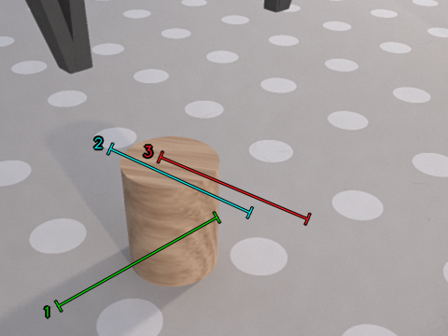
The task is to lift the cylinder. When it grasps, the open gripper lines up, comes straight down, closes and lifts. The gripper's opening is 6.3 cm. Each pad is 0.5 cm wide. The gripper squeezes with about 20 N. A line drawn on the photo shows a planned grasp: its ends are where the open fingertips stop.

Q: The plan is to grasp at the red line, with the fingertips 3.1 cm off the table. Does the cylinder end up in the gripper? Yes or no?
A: No
